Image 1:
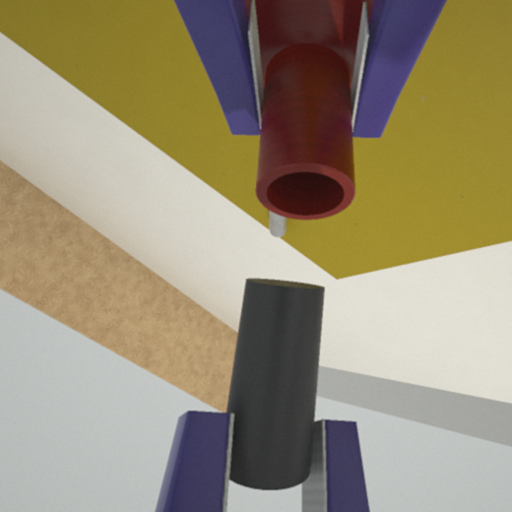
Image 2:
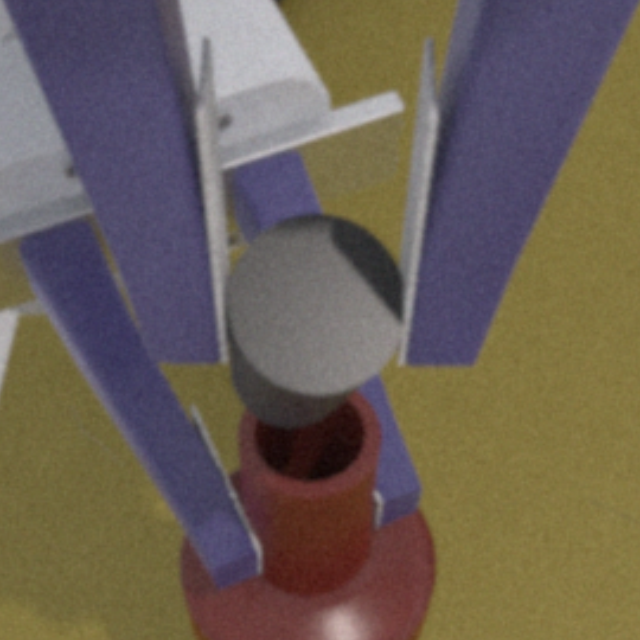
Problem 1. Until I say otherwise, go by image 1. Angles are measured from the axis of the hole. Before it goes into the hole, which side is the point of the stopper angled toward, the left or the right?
It's angled toward the right.

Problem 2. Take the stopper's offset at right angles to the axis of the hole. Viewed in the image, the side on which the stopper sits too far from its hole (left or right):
Left

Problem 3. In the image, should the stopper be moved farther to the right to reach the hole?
Yes

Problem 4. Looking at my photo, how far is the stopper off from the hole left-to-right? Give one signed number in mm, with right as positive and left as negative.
-4.2 mm

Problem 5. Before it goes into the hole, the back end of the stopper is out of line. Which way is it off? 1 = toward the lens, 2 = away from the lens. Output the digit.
2

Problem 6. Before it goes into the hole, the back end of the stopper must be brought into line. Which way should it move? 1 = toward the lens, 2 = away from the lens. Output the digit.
1

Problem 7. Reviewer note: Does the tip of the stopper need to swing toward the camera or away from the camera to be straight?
The tip needs to swing 26° away from the camera.

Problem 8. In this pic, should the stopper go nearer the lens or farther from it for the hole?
Nearer

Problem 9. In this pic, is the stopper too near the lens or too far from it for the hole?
Too far

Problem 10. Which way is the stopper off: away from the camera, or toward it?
away
